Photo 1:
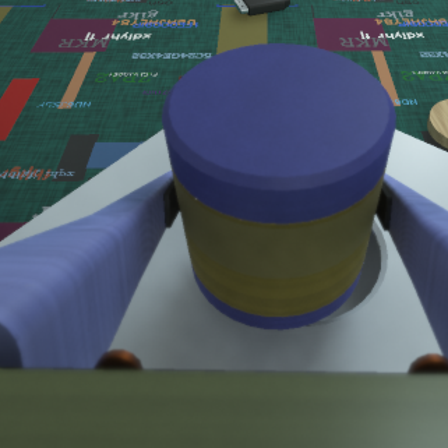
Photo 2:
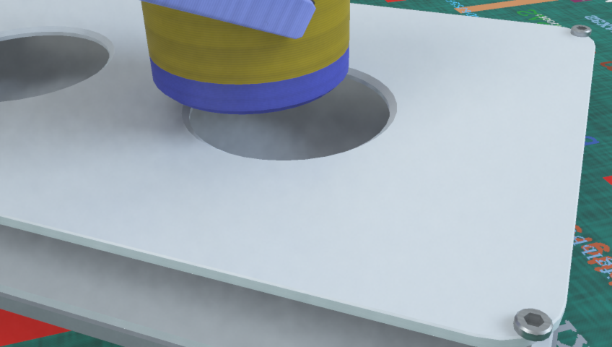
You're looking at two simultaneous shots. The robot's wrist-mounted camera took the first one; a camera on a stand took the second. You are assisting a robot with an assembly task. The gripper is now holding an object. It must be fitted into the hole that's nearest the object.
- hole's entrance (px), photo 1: (300, 246)
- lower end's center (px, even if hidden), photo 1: (277, 254)
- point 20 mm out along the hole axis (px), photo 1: (303, 211)
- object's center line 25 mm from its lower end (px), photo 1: (277, 206)
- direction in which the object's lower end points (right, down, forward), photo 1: [-0.01, 0.70, 0.72]
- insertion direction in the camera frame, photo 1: [-0.01, 0.70, 0.72]
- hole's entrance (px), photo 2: (289, 104)
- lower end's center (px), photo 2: (251, 71)
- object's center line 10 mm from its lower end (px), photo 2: (249, 40)
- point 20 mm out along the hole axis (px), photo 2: (287, 40)
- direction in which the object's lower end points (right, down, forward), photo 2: [0.02, 0.84, 0.54]
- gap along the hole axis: 8 mm
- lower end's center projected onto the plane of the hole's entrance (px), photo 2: (253, 95)
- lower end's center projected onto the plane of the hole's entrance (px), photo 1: (276, 267)
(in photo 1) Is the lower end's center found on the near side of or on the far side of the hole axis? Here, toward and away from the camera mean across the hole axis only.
near side
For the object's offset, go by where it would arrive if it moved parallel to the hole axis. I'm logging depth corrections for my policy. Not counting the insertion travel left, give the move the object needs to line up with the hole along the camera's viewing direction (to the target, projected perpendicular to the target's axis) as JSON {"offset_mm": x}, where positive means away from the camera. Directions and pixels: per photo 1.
{"offset_mm": 10}
